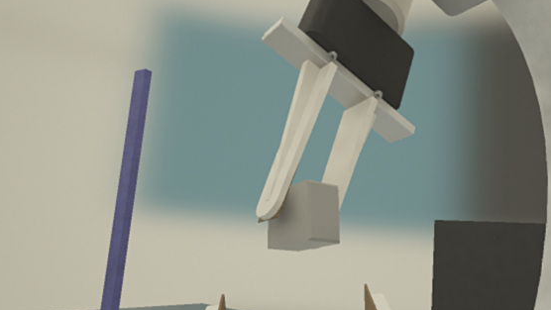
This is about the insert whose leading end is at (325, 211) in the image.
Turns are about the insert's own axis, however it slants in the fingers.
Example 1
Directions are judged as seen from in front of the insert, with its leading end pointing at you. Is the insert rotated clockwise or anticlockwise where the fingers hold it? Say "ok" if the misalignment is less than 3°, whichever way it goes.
anticlockwise
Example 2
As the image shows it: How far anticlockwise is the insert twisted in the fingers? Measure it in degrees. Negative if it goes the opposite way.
+22
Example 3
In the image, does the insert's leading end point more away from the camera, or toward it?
toward
